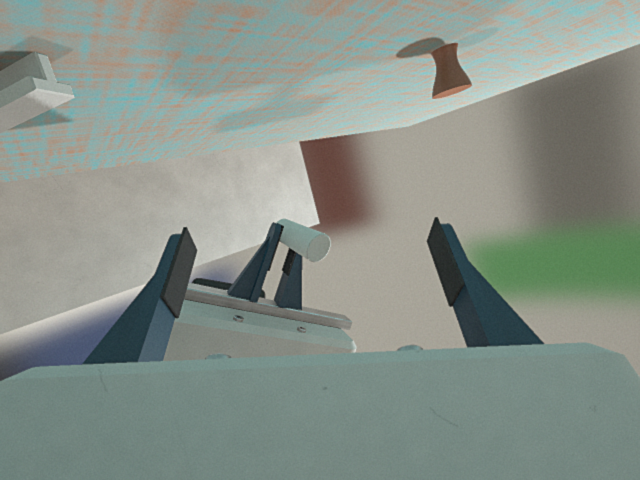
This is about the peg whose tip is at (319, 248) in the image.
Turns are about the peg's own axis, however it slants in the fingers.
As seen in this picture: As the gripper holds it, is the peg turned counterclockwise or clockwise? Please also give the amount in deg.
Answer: clockwise, 15°

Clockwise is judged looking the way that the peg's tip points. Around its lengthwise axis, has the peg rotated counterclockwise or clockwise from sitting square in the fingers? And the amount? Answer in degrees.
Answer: counterclockwise, 15°
